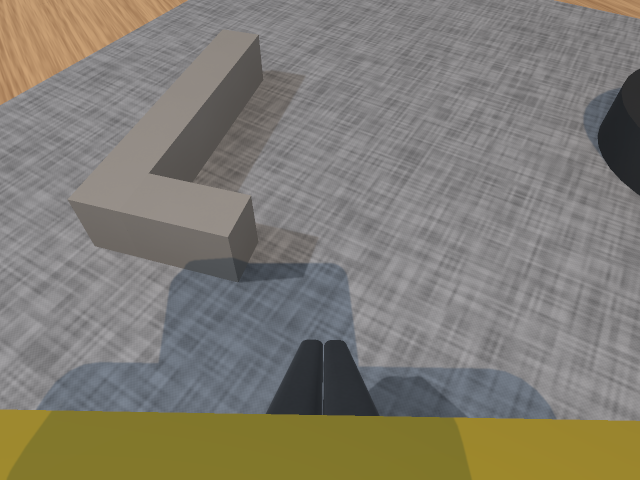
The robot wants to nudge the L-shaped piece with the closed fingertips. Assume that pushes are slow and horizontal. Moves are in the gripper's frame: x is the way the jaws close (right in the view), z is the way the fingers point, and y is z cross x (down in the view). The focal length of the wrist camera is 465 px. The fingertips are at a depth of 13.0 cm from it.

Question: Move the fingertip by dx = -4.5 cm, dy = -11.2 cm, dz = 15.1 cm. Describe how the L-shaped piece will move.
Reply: It slides, and turns counterclockwise by about 10° (seen from above).

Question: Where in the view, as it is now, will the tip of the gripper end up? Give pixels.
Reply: (244, 36)

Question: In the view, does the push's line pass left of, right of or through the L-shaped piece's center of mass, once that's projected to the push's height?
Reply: Right of it

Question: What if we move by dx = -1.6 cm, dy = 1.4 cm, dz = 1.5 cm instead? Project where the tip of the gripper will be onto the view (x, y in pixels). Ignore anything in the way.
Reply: (271, 380)

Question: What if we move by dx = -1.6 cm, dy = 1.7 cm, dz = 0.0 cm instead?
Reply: (266, 417)

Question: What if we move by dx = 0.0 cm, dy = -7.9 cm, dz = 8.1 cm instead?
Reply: (327, 91)

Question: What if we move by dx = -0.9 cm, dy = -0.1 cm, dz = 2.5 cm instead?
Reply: (297, 325)

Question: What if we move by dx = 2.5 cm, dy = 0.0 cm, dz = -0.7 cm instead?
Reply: (418, 378)
